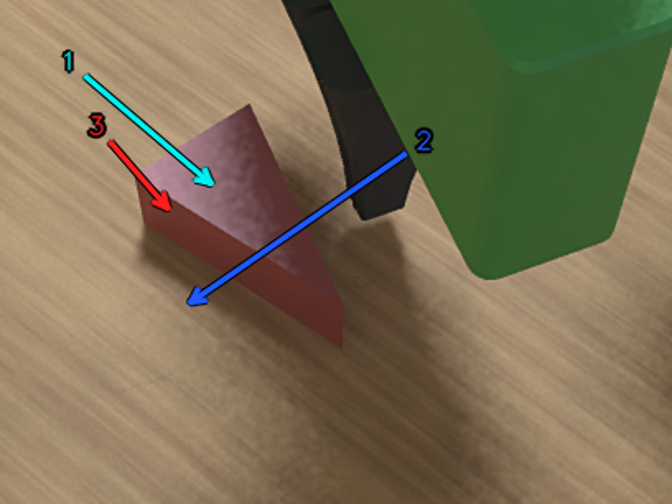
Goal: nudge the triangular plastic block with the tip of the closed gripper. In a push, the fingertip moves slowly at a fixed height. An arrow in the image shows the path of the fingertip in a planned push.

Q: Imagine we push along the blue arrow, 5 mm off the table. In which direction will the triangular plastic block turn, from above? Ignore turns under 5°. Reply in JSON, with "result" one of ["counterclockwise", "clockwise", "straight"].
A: {"result": "clockwise"}
